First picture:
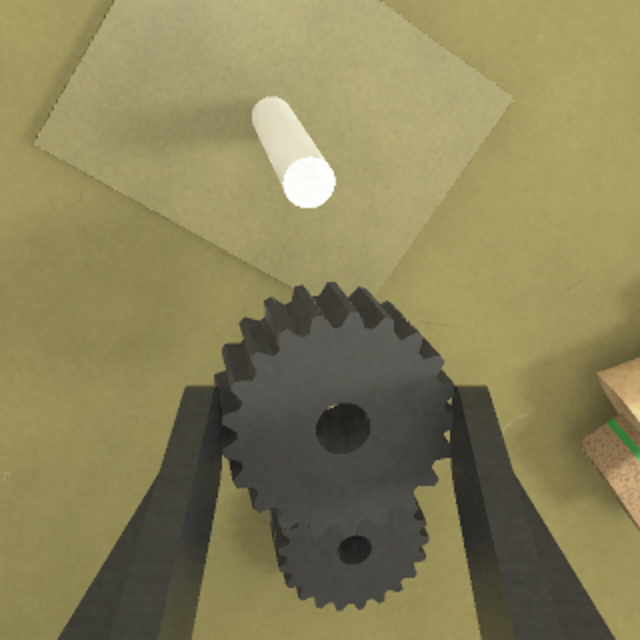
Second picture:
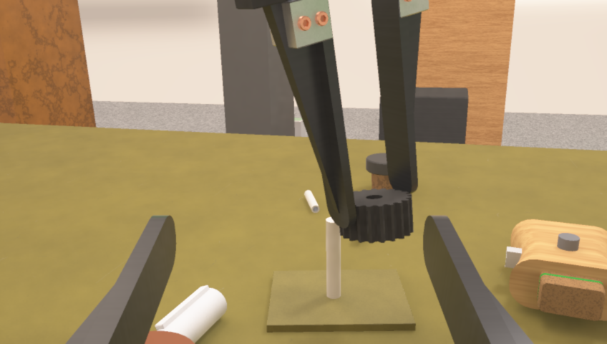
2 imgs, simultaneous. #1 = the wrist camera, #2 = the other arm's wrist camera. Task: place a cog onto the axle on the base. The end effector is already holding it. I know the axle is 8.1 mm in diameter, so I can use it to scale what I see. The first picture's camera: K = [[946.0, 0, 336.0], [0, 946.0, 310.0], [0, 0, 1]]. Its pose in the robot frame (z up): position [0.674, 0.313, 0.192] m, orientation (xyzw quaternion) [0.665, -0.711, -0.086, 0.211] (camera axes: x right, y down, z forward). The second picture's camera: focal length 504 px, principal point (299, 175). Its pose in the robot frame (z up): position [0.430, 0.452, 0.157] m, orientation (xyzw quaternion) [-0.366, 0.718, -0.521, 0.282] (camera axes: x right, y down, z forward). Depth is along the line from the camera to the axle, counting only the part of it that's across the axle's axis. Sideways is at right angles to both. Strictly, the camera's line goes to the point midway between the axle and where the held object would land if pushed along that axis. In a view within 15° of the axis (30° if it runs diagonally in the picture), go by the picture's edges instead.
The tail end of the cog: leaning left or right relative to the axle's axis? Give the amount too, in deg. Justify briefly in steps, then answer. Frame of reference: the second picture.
Leading end at (376, 231)
10 mm back along its center line: (375, 211)
If it were straight, that would be at (376, 212)
The difference has a component of 1.6 px left
At about 2.07 px/mm, that's 1.6 / 2.07 = 0.8 mm
Its tail end leans asin(0.8 / 10) = 5° that way, so its leading end points right
So: 5 degrees left
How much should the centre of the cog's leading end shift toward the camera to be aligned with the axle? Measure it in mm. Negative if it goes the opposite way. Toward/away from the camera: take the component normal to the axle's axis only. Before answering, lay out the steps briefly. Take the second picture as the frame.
The second picture: leading end at (376, 231), axle at (333, 219)
The first picture: leading end at (322, 387), axle at (309, 182)
Let g be the gap along the axis, d the offset away from the second picture's camera, and s the offset to the right in the second picture
s ≈ 22.2 mm
In the second picture it looks -5.6 mm out along the axis: 0.92 g + 0.38 d - 0.02 s = -5.6
In the first picture it looks -14.9 mm across the axis (right is positive): 0.92 d + 0.38 s = -14.9
Solving: g = 4.9 mm, d = -25.4 mm
So: -25.4
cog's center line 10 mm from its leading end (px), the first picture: (333, 409)
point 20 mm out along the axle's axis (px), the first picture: (332, 224)
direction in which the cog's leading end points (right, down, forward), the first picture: [-0.19, -0.28, 0.94]
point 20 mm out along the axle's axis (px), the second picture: (333, 185)
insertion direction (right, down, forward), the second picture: [0.02, 0.95, 0.30]
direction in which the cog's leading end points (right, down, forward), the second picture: [0.09, 0.98, 0.19]
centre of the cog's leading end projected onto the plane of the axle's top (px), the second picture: (376, 240)
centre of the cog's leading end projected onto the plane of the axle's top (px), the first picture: (317, 373)
